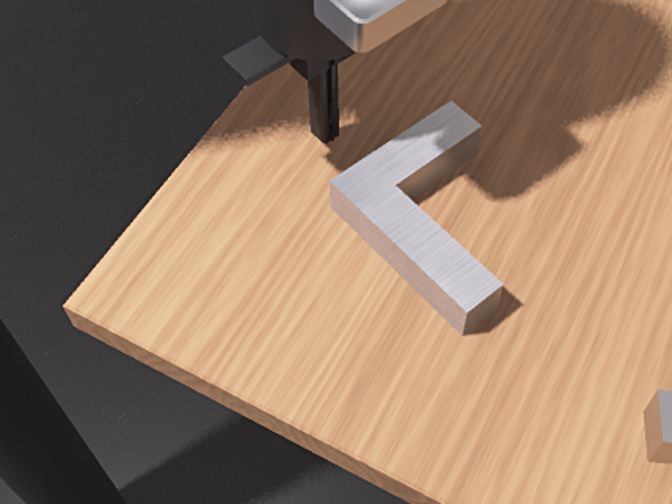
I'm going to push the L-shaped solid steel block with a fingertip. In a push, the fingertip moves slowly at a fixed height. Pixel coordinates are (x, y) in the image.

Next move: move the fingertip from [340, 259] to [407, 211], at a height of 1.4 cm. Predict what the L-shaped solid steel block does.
It slides along with almost no turn.
